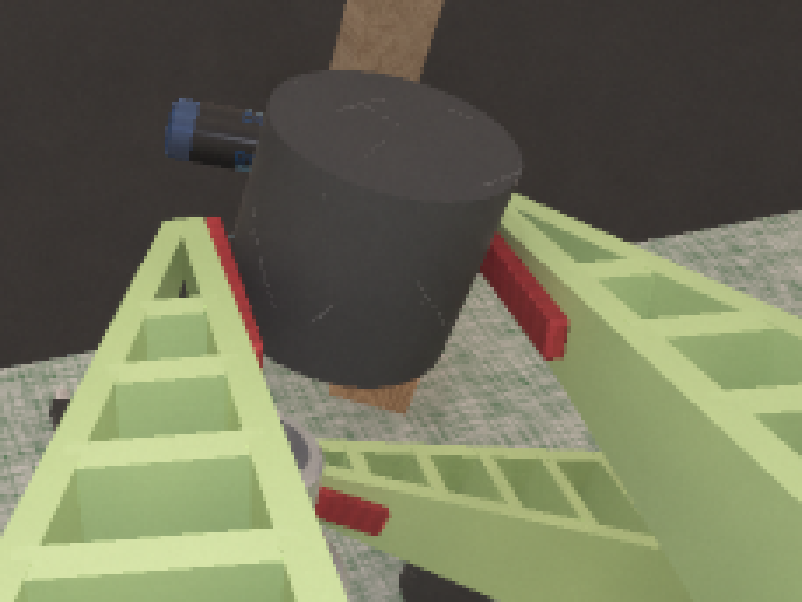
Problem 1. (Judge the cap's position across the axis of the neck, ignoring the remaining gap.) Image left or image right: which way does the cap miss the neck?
Image right
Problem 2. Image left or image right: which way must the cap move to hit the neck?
Image left
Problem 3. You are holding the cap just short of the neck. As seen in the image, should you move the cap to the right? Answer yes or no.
No
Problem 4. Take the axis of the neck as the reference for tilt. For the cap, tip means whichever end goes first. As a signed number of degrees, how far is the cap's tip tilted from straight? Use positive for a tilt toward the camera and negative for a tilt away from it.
-11.3°
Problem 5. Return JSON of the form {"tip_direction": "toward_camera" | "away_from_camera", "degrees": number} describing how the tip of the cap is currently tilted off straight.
{"tip_direction": "away_from_camera", "degrees": 11.3}
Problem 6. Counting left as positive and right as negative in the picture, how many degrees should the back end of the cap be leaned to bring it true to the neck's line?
5.7°
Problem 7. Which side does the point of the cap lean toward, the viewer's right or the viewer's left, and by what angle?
The viewer's left, 5.7°
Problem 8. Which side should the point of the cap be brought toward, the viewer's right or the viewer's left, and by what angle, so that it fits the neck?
The viewer's right, 5.7°
